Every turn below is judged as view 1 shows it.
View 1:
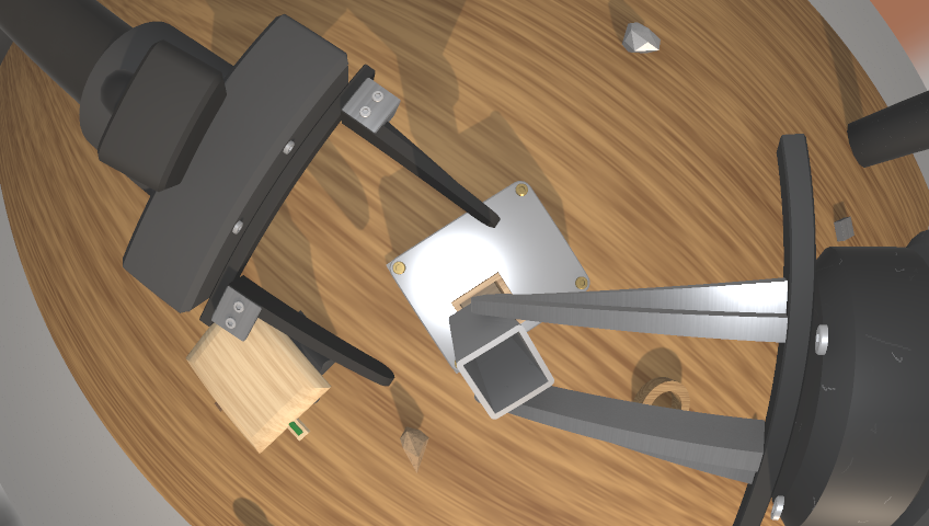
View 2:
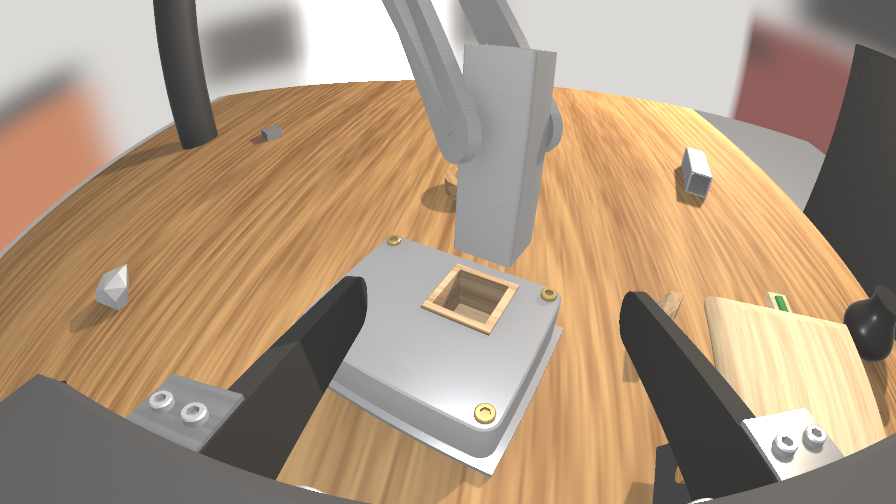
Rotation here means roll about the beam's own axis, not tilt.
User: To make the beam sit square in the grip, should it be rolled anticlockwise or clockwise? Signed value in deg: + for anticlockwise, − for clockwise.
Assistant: -28.9
